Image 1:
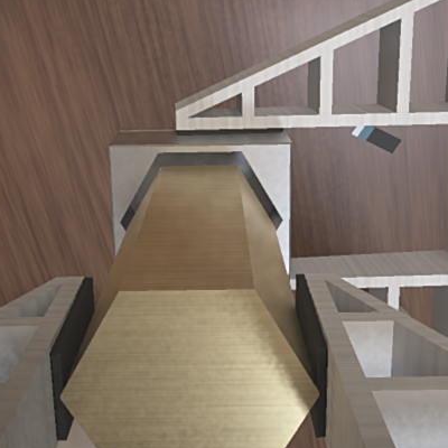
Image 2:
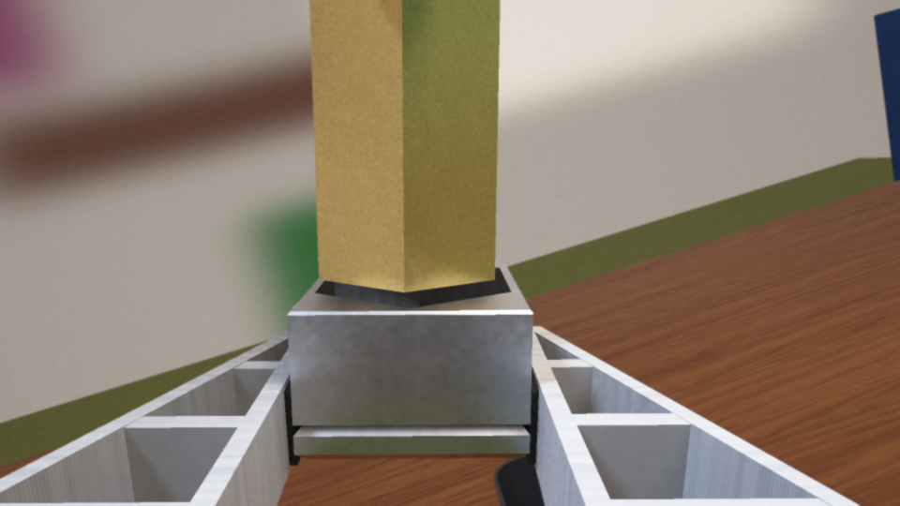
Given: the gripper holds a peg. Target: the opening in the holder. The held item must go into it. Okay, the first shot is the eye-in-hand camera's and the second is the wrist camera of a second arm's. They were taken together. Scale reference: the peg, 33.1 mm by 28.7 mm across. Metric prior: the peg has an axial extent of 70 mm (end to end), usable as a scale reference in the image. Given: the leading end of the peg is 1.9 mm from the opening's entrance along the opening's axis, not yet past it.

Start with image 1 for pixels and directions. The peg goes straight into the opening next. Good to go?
Yes. It's lined up and straight, so guide it straight in.
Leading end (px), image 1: (200, 228)
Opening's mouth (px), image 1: (201, 221)
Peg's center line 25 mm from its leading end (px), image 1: (198, 268)
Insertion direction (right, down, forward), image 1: [0.00, -0.25, 0.97]
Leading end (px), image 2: (409, 268)
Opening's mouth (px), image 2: (415, 279)
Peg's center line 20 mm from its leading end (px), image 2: (408, 154)
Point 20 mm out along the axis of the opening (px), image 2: (413, 165)
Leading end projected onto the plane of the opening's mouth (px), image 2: (409, 279)
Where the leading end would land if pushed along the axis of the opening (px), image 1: (200, 225)
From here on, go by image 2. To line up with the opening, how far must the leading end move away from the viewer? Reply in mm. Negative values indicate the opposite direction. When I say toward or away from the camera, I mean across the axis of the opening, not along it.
-0.2
